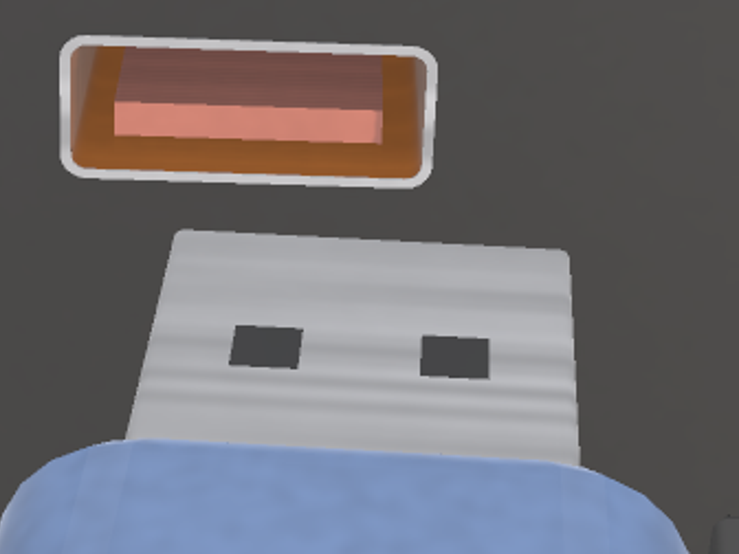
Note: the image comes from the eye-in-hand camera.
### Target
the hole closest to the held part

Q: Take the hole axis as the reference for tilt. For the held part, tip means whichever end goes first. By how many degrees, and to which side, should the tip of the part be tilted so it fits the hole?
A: 4° to the left

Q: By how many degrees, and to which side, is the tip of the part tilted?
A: 4° to the right

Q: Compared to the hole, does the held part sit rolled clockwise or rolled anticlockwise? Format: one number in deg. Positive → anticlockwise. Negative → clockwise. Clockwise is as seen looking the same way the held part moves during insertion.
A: 1

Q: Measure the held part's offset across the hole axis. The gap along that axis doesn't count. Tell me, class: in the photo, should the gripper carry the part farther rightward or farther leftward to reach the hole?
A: It should carry it farther leftward.
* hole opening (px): (247, 112)
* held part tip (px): (369, 297)
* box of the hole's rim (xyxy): [70, 43, 428, 179]
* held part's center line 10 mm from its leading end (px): (348, 524)
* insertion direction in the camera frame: [-0.01, -0.34, 0.94]
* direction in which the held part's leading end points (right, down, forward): [0.05, -0.35, 0.94]
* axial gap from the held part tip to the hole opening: 11 mm
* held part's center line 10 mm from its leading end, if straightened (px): (372, 522)
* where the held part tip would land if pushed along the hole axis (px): (367, 113)
